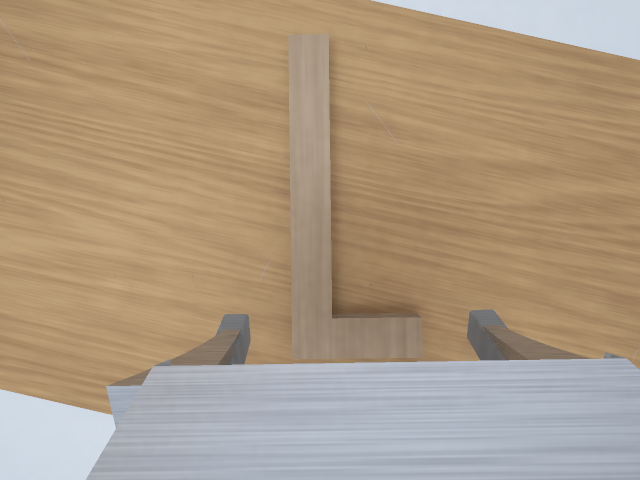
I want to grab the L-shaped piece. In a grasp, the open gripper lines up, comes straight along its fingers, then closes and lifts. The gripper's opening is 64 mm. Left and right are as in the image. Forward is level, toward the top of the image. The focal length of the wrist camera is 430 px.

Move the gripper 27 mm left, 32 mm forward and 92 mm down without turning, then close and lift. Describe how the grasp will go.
It's held firmly, and lifts cleanly.

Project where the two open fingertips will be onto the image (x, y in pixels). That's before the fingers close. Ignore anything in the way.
[227, 228] and [352, 225]

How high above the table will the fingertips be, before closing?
5 mm
